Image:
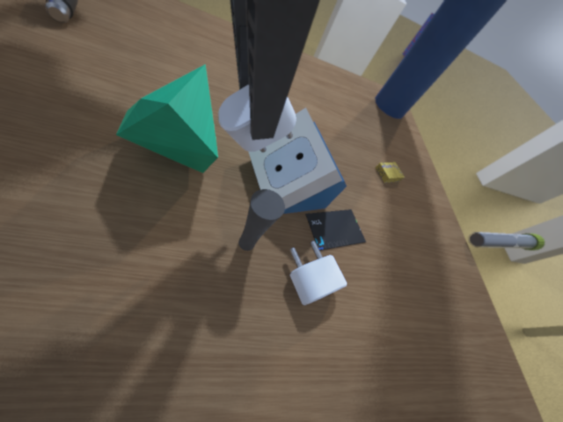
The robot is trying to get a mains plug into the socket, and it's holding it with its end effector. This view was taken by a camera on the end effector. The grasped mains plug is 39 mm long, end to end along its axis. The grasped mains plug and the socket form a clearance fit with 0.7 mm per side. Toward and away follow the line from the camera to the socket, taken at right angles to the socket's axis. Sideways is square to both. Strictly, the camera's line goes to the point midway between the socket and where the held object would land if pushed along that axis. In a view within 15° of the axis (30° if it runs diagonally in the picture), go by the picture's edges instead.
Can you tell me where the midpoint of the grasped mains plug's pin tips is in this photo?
(276, 143)
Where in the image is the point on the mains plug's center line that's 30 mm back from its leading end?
(256, 114)
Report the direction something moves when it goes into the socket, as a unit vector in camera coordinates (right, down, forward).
[0.42, 0.26, 0.87]
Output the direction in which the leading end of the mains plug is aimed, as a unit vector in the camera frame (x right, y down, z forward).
[0.34, 0.24, 0.91]
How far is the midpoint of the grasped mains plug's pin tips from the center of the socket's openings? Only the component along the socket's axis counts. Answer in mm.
32.1 mm
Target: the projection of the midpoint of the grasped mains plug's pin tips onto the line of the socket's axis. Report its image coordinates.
(269, 140)
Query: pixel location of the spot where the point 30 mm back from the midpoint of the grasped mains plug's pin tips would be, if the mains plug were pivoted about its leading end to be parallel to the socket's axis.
(252, 114)
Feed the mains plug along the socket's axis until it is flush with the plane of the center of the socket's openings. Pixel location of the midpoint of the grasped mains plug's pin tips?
(295, 164)
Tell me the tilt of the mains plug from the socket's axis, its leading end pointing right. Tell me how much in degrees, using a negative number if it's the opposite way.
-3
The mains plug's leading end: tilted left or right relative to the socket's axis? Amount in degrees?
Left, 3°
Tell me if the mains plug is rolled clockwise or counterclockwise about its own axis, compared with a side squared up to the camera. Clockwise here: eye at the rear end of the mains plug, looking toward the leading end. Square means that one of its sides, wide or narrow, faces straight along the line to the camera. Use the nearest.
Clockwise
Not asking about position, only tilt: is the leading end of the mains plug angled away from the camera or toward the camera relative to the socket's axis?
Away
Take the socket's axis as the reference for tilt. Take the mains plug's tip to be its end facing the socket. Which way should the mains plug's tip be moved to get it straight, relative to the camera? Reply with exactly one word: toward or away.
toward
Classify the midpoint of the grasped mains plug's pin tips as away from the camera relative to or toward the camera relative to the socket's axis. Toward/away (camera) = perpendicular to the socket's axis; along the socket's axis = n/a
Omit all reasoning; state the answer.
Toward
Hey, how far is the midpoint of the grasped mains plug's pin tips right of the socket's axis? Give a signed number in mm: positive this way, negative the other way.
2.3
